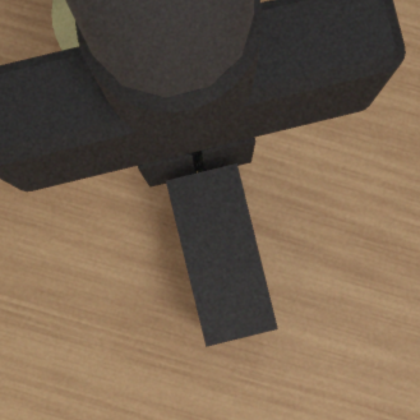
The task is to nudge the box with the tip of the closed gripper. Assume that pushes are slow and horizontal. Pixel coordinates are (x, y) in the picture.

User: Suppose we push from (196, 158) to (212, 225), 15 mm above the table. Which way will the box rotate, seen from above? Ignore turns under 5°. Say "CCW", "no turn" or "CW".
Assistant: no turn
